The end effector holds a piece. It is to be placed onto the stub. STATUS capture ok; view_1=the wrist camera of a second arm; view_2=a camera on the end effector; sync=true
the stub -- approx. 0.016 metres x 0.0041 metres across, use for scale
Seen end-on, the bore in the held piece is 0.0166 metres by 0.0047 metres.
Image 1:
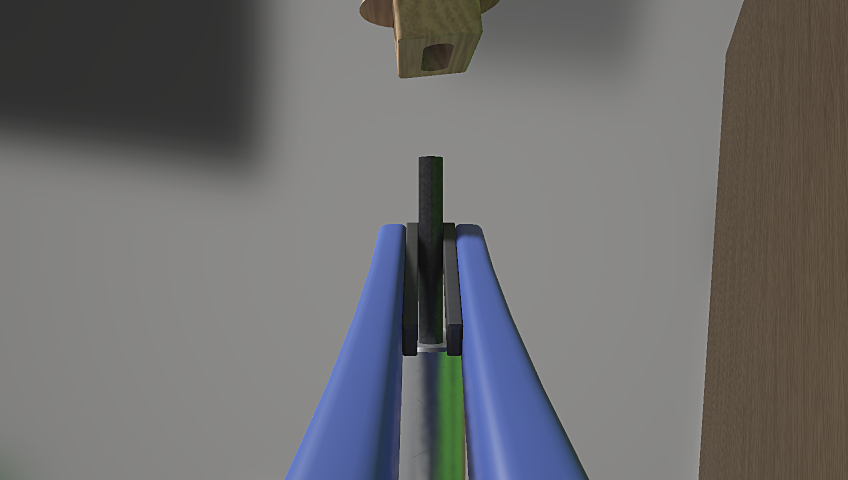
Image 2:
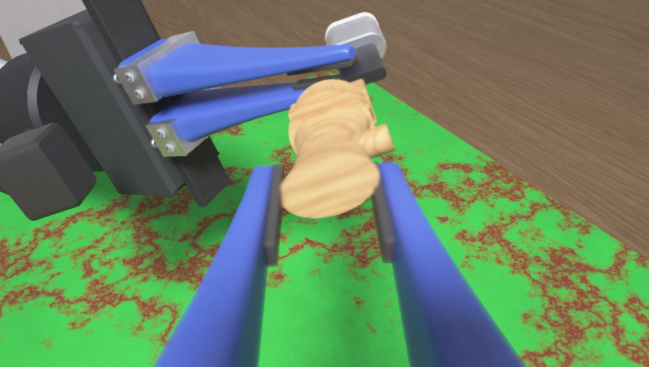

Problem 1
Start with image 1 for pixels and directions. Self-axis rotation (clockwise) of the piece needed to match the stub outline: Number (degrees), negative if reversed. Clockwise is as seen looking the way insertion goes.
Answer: 2
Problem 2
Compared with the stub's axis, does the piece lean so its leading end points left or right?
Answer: Right
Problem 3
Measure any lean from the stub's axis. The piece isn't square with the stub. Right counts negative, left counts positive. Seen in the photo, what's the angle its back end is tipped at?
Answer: 6°
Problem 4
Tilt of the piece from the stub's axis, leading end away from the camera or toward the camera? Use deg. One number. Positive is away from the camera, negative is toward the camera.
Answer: 1
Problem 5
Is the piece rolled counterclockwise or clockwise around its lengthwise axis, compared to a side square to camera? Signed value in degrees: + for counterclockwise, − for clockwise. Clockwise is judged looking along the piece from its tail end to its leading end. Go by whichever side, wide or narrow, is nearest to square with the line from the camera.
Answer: 5
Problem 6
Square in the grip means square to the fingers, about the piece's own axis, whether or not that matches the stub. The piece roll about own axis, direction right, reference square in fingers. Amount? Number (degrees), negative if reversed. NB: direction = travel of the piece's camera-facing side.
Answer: 20
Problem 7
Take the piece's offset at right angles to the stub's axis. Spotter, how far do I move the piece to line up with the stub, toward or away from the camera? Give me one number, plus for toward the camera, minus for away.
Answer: -11.6 mm
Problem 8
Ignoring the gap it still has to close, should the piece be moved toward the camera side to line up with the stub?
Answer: No
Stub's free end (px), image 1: (430, 161)
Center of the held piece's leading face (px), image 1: (436, 58)
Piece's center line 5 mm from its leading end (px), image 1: (433, 27)
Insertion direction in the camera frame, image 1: [0.00, 1.00, 0.01]
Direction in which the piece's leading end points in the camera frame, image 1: [0.11, 0.99, 0.02]
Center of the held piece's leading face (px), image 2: (332, 109)
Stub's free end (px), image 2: (363, 79)
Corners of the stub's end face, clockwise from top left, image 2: (339, 81), (384, 66), (387, 77), (343, 92)
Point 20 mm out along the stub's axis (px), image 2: (368, 101)
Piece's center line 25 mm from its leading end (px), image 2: (331, 136)
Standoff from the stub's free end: 15.2 mm
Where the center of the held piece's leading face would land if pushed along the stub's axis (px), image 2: (331, 92)
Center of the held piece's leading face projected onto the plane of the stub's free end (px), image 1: (436, 153)
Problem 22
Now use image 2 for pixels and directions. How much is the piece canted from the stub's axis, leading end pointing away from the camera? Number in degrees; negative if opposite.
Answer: 6
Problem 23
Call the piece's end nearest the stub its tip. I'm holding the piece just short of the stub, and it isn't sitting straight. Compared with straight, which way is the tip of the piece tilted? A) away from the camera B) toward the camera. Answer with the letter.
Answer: A
